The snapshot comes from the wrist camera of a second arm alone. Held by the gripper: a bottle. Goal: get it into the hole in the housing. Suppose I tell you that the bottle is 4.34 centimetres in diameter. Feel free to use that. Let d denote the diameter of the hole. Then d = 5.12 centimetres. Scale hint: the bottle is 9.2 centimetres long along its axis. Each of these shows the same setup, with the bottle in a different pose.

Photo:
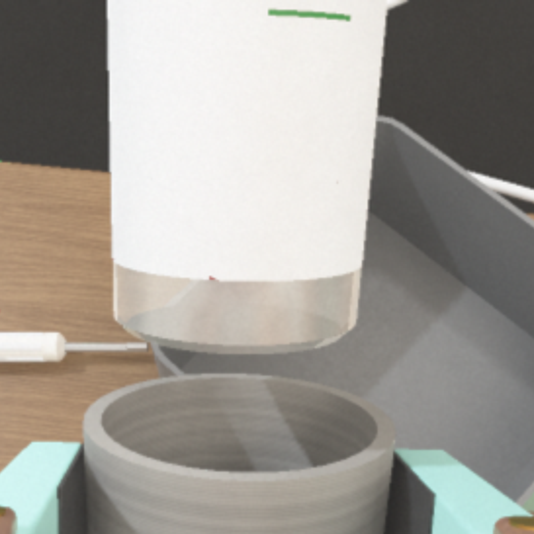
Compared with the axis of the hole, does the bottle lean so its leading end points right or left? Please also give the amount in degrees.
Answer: 0°
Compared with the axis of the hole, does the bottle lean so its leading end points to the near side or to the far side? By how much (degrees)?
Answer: 0°
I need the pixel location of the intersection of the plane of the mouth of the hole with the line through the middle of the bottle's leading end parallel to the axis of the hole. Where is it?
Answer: [230, 413]

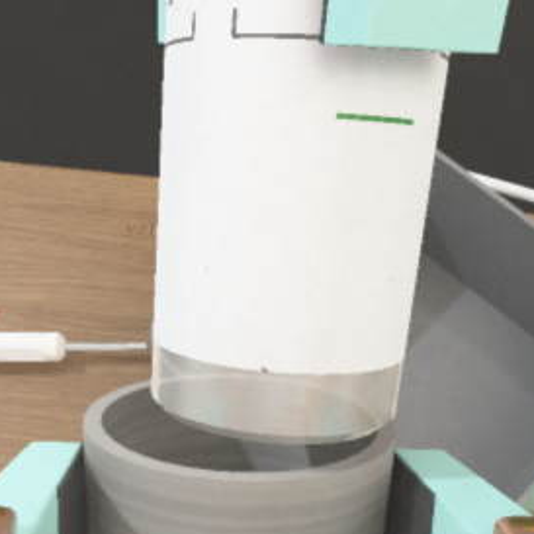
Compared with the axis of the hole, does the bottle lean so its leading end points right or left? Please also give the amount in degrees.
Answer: 2° left
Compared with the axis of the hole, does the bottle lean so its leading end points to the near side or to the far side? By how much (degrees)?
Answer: 2° to the near side
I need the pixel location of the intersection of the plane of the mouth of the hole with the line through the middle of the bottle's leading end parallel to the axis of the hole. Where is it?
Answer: [270, 426]

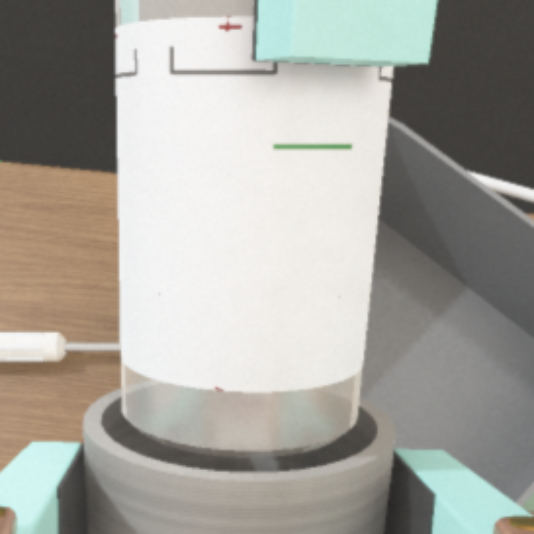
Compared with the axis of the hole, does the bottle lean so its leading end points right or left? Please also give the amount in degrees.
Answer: 0°
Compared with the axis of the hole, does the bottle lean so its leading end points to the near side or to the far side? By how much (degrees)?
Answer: 0°
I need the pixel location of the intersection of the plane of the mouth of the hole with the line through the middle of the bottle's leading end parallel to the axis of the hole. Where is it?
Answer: [238, 417]

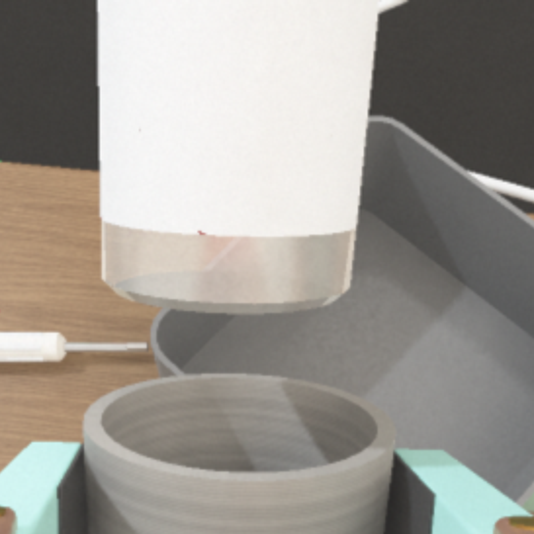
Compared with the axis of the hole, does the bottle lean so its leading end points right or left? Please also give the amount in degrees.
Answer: 1° left
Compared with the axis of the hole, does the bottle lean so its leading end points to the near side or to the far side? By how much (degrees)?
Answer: 0°
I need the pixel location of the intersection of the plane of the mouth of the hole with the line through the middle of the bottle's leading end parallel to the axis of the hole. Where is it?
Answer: [220, 415]

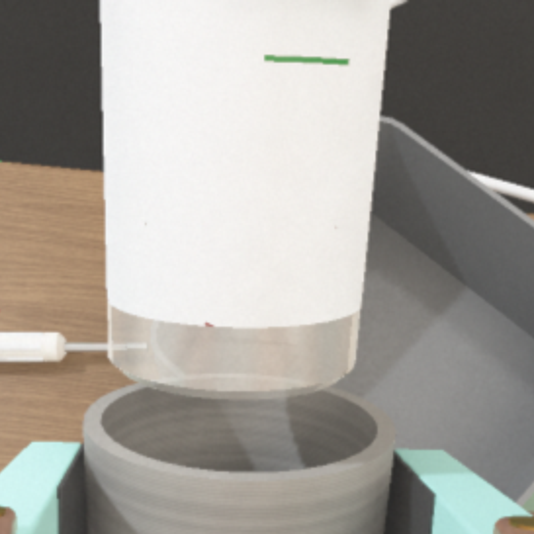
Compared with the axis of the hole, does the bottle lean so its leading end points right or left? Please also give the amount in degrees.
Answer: 0°
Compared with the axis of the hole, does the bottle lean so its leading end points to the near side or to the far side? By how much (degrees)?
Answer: 0°
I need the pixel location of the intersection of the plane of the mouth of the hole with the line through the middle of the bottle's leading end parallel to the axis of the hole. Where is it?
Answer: [228, 422]

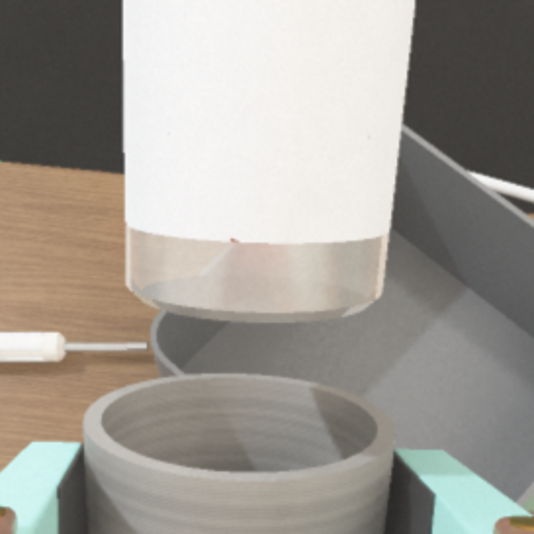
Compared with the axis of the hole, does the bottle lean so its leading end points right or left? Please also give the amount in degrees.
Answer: 0°
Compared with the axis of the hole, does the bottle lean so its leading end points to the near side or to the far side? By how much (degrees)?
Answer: 0°
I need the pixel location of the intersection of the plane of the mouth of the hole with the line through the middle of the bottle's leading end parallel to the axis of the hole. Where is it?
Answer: [246, 424]

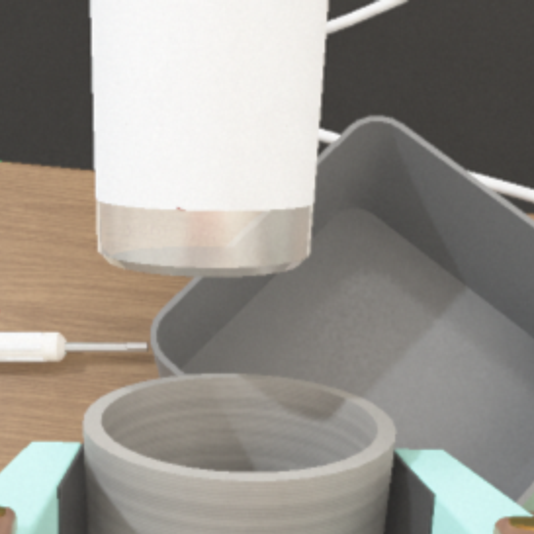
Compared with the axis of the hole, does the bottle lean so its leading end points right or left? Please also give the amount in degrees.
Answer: 0°
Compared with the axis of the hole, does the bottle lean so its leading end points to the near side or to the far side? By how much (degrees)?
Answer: 0°
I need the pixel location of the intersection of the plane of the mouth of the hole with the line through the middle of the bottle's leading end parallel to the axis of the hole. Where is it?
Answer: [200, 374]

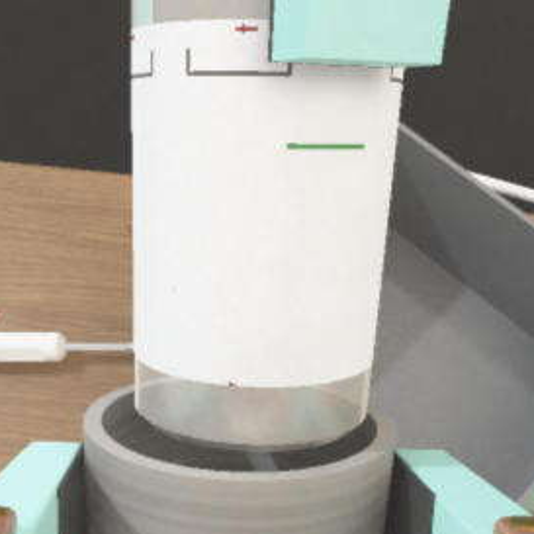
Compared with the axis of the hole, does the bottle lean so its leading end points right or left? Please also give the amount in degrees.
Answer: 0°
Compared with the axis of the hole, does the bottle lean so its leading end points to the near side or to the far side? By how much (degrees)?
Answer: 0°
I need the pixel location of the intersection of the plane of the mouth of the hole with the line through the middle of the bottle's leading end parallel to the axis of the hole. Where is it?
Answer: [249, 413]
